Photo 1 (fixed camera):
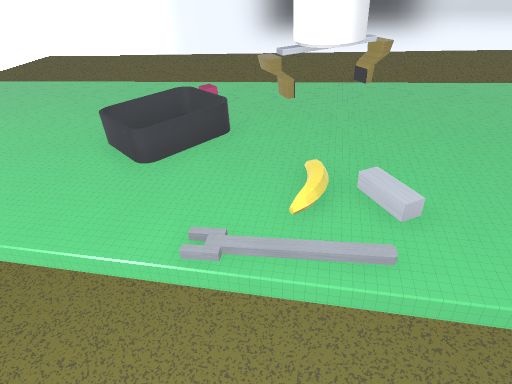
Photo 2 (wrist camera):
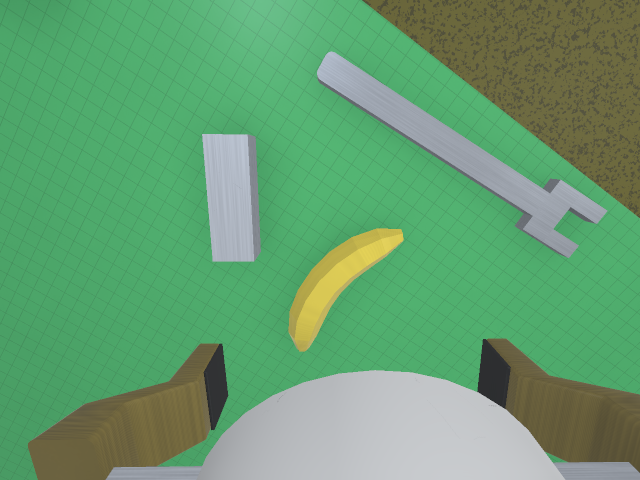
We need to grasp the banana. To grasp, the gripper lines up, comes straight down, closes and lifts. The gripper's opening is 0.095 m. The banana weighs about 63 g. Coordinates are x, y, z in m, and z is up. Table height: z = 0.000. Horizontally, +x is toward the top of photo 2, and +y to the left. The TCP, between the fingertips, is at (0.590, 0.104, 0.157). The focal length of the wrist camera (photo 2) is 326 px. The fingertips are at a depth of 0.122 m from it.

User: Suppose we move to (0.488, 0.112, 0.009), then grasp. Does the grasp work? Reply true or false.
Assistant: false

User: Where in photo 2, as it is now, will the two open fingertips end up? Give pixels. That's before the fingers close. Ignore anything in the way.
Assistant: (274, 364) and (380, 363)

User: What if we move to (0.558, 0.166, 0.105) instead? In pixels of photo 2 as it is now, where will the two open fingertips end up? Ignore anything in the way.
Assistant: (146, 360) and (317, 357)

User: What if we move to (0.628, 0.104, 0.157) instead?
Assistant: (217, 275) and (493, 269)

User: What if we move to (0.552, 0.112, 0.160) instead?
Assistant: (212, 458) and (452, 455)
